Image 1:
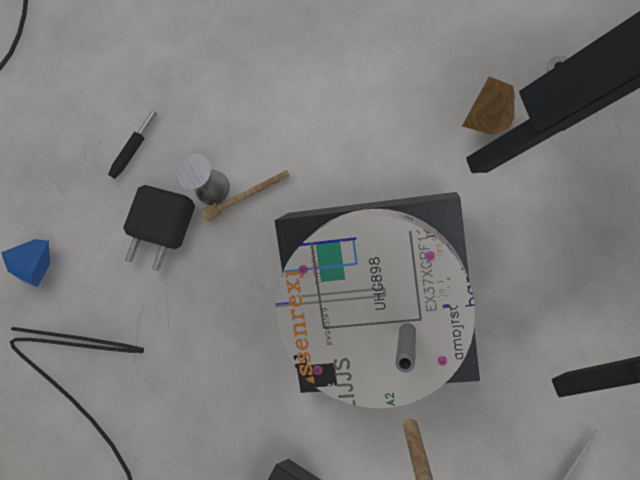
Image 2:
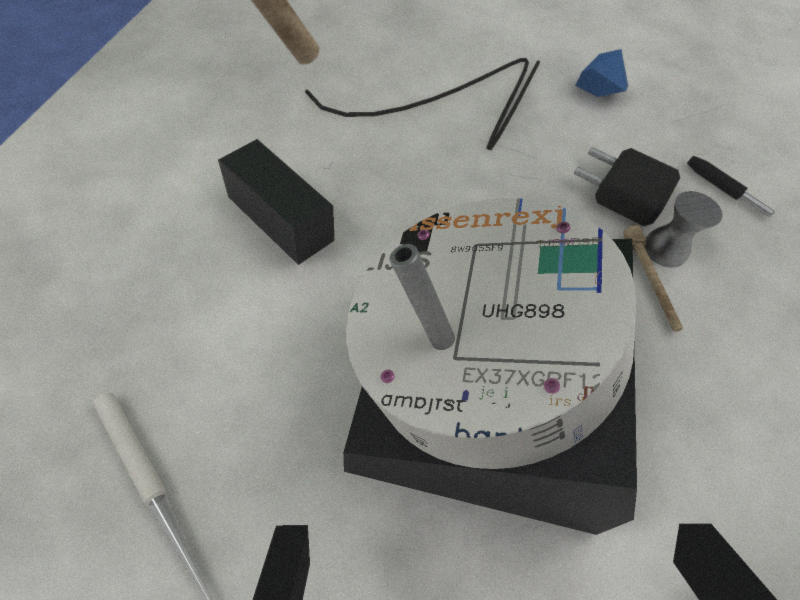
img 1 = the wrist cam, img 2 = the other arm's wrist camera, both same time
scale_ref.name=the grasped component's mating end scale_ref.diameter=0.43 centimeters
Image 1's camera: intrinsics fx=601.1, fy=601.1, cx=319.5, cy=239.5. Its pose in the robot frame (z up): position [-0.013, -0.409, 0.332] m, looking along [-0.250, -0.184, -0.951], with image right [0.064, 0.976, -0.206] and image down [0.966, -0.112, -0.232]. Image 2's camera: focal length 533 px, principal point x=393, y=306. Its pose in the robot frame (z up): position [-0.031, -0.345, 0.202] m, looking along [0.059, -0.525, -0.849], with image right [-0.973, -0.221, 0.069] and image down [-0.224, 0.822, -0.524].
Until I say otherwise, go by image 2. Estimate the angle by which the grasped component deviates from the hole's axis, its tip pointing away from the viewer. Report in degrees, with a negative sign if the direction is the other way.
3
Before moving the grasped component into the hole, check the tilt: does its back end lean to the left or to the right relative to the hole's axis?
Left
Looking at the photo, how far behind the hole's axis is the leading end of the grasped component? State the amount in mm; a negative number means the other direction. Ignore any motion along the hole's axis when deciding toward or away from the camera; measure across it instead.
-3.6
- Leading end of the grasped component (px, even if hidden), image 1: x=410, y=424
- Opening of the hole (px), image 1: x=405, y=363
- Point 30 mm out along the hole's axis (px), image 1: x=402, y=396
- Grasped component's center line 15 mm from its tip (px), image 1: x=418, y=456
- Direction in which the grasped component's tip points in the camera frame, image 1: [0.00, -0.27, 0.96]
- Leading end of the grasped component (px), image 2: x=310, y=56
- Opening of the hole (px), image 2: x=403, y=254
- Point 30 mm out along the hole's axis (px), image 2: x=358, y=159
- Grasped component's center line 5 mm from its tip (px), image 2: x=291, y=31
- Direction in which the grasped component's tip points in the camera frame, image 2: [0.46, 0.44, 0.77]
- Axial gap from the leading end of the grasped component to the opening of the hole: 54.1 mm
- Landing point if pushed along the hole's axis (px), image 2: x=407, y=264
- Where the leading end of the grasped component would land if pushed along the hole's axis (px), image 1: x=412, y=358
